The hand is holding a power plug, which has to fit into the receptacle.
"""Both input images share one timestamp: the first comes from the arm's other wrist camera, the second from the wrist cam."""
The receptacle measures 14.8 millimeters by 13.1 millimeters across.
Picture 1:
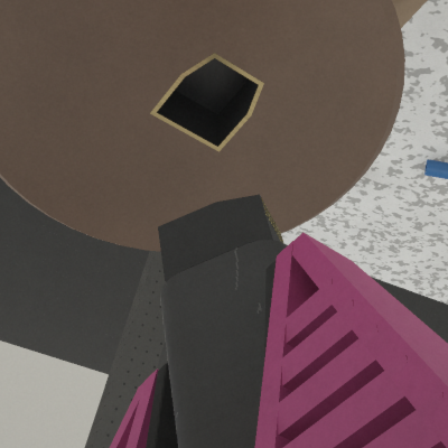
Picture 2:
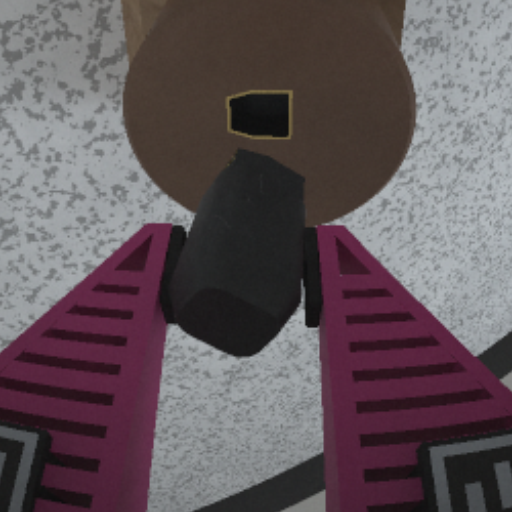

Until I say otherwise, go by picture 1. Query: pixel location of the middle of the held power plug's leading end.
x=223, y=232
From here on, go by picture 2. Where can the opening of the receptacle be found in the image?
x=259, y=115
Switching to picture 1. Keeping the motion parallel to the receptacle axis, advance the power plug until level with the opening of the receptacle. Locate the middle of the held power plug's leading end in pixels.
x=222, y=113
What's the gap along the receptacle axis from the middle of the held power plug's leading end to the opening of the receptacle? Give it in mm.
30 mm
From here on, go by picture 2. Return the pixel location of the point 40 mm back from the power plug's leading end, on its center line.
x=228, y=324
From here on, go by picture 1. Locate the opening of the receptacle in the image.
x=211, y=101
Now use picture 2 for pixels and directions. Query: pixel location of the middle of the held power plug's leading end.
x=257, y=181
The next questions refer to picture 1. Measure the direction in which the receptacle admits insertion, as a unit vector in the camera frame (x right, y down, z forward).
[-0.06, -0.55, 0.83]
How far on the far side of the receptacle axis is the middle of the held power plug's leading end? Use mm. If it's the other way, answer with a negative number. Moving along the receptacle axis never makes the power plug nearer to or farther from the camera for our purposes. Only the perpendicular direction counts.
3
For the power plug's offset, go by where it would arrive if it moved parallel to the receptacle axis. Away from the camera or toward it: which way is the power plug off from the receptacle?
away
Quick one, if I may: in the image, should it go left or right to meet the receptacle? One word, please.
left
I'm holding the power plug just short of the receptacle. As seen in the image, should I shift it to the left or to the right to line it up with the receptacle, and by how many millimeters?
To the left, 2 mm
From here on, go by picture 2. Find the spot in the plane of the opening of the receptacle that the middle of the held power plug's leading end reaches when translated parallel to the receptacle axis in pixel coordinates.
x=263, y=105
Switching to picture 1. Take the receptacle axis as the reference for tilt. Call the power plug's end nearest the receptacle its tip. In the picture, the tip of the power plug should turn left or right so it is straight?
right
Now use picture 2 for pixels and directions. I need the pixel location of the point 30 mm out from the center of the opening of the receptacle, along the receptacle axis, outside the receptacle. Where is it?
x=252, y=193
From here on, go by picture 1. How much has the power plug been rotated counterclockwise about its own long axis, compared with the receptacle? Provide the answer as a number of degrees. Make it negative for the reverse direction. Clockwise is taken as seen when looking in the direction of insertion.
-32
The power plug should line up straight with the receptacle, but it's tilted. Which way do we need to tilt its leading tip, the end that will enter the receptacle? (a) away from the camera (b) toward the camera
a
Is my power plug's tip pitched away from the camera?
No.
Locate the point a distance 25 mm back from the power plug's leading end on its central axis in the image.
x=258, y=389
